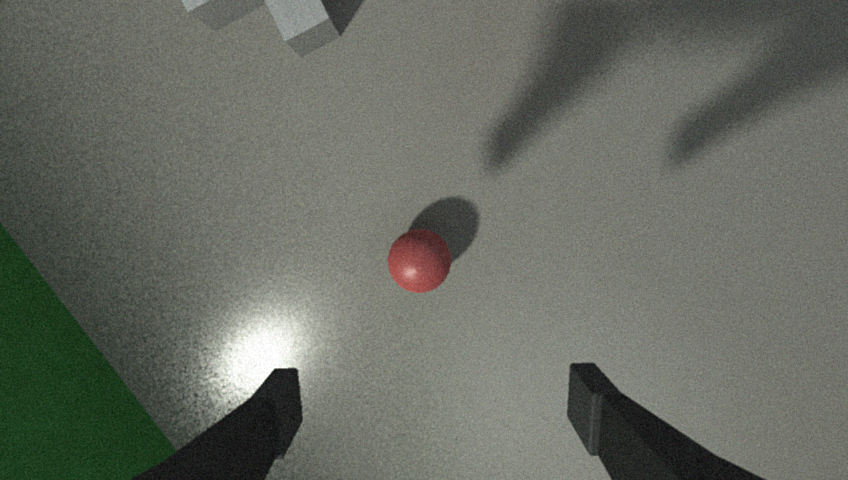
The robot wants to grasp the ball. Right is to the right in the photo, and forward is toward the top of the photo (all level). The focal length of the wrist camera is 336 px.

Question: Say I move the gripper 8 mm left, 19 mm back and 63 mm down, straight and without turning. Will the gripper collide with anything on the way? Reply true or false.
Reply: false
